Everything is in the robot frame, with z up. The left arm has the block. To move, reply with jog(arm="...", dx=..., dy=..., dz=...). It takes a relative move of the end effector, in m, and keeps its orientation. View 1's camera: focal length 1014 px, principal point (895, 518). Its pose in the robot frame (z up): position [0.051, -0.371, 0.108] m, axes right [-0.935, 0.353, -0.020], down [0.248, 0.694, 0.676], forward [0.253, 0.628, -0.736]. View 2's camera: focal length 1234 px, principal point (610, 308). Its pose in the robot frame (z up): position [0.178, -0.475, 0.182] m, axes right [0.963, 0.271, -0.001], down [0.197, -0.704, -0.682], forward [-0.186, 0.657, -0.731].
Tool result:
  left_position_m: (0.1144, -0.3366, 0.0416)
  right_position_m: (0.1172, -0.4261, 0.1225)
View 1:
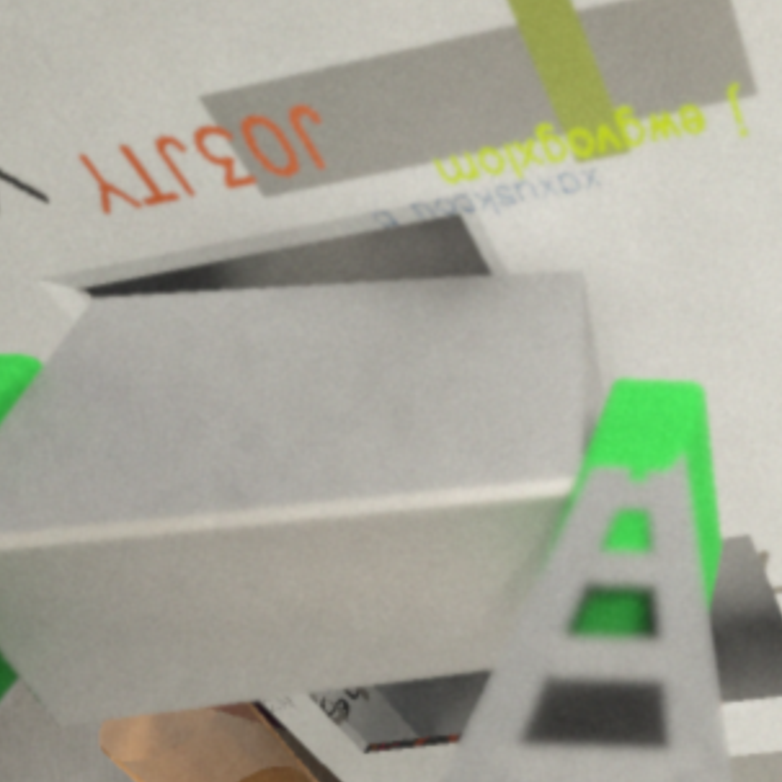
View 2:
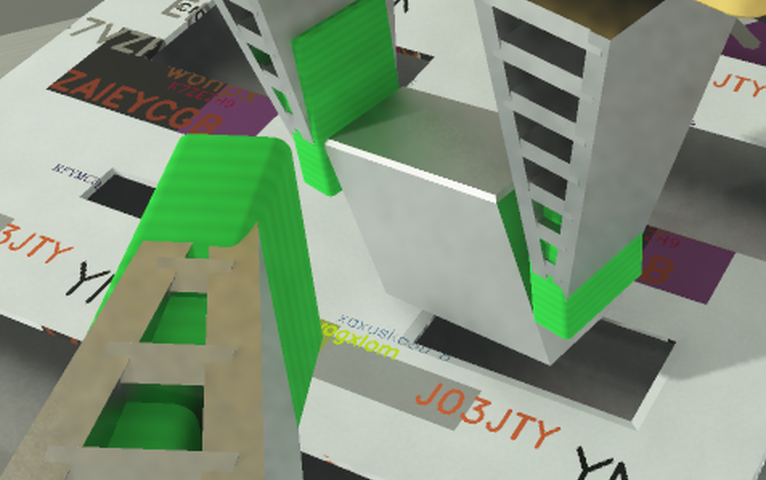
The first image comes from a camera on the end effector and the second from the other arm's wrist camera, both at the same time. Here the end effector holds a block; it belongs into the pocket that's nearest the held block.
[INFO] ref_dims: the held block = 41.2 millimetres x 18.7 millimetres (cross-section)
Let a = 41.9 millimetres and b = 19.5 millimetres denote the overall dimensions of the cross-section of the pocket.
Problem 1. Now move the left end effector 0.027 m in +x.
jog(arm="left", dx=0.0270, dy=0.0000, dz=0.0000)

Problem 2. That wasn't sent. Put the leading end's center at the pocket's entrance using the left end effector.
jog(arm="left", dx=0.0084, dy=-0.0026, dz=-0.0053)
